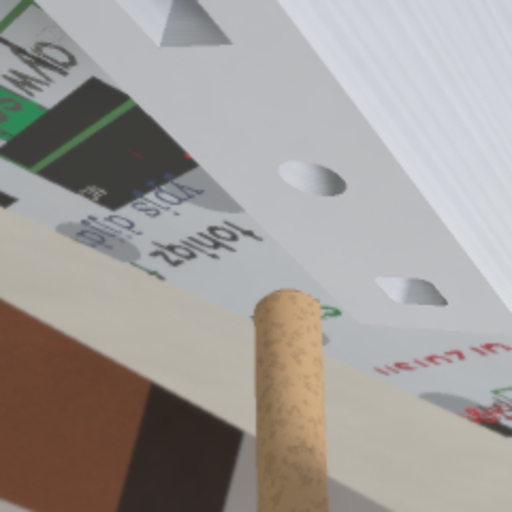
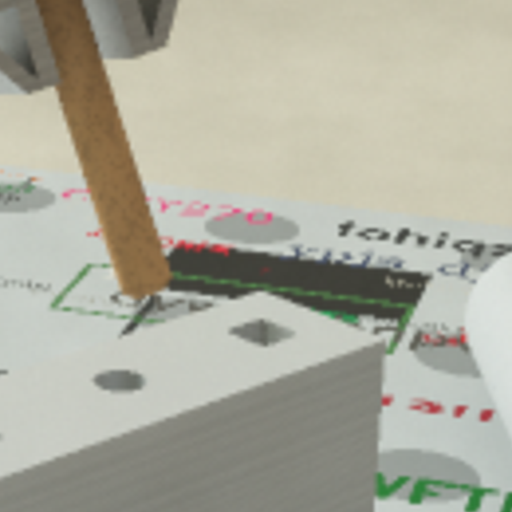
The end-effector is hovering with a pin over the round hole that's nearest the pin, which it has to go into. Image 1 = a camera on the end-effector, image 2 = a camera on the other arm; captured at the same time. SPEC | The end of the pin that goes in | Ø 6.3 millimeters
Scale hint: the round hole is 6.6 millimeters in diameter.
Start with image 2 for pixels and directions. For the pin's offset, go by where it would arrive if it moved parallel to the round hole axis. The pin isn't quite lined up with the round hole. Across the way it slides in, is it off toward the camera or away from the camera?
away

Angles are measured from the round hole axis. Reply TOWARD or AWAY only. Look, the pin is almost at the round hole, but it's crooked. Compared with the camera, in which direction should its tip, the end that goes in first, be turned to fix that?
AWAY

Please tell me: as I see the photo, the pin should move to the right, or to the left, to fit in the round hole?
To the left

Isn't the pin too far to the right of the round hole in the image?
Yes

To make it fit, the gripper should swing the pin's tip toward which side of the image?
Left
